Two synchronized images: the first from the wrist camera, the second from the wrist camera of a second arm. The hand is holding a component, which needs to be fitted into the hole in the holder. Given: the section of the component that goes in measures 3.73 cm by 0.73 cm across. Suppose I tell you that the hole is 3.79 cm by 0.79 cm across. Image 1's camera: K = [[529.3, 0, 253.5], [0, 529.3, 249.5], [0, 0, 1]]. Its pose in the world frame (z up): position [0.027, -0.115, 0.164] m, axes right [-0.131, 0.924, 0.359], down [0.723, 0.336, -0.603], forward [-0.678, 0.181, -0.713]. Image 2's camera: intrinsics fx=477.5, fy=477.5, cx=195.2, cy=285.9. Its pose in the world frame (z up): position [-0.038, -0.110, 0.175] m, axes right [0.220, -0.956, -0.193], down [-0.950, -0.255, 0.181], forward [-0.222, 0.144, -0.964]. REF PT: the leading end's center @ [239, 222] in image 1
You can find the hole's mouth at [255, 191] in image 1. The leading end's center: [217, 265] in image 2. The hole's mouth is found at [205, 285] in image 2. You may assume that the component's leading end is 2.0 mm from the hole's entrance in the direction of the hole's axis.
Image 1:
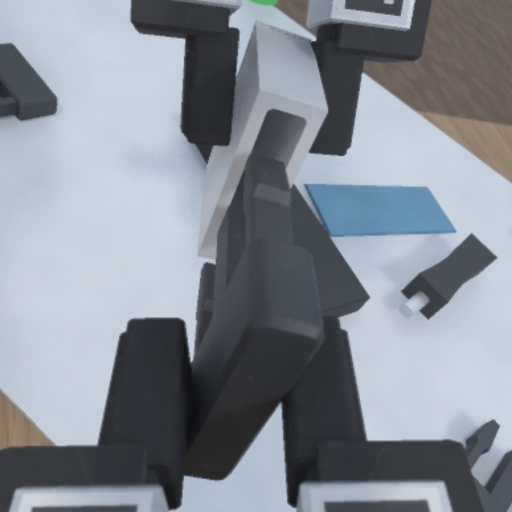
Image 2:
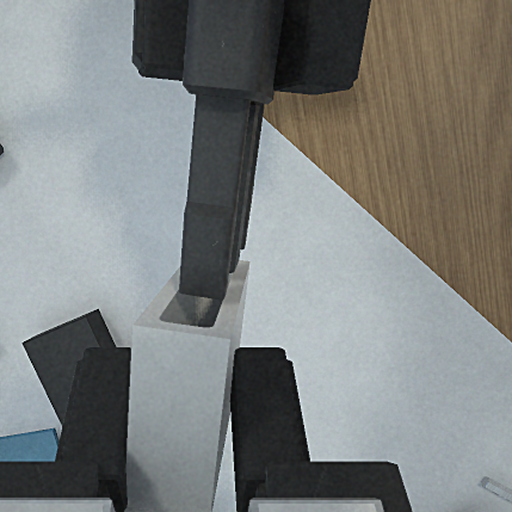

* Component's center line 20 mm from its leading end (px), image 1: [239, 288]
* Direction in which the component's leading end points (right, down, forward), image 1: [-0.02, -0.65, 0.76]

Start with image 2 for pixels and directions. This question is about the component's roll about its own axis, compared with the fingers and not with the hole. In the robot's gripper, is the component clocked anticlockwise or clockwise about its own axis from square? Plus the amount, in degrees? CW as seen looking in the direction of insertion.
Clockwise, 20°
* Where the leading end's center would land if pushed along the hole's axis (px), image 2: [216, 275]

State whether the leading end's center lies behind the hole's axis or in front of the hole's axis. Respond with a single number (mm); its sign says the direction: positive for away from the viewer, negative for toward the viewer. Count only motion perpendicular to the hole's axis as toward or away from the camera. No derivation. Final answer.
7.2

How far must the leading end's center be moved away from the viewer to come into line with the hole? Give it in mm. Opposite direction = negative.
-7.2
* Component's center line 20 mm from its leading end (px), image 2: [229, 156]
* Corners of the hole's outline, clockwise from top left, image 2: [200, 258], [236, 262], [212, 328], [156, 320]
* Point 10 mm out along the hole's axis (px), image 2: [210, 229]

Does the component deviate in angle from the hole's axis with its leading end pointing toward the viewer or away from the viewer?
Away
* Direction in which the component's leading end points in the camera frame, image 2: [-0.09, 0.93, 0.36]
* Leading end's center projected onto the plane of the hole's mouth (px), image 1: [239, 216]

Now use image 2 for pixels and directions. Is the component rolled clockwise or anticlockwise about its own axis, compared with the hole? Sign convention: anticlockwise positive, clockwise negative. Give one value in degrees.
-2

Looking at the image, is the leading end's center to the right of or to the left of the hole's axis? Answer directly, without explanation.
Right
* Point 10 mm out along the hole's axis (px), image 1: [256, 223]

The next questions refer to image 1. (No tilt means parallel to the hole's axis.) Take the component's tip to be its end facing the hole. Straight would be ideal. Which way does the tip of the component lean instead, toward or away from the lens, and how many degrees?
Away from the lens, 3°

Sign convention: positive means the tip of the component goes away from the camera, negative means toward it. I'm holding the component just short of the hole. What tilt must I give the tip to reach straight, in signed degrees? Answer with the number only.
-3
